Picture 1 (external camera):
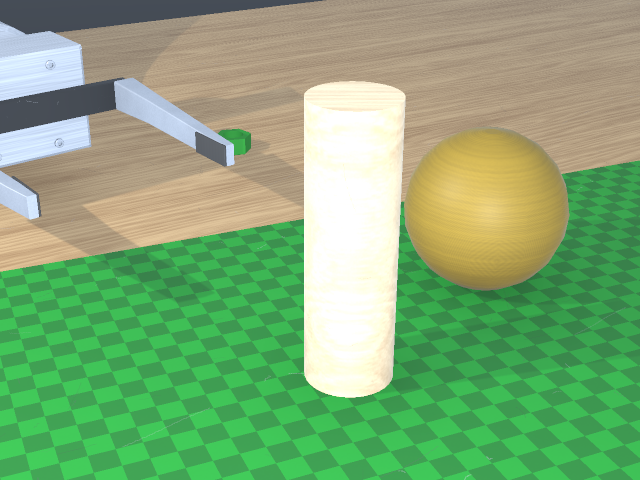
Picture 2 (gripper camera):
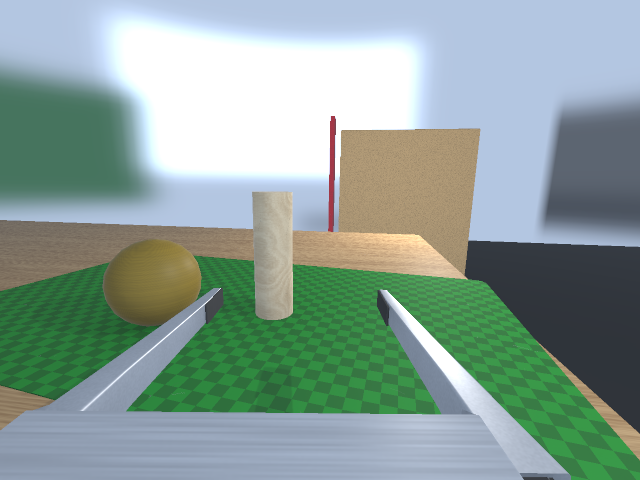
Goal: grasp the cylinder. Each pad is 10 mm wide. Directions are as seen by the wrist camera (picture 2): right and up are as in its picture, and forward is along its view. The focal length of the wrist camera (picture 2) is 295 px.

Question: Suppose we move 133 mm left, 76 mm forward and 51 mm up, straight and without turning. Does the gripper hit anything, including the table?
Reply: No
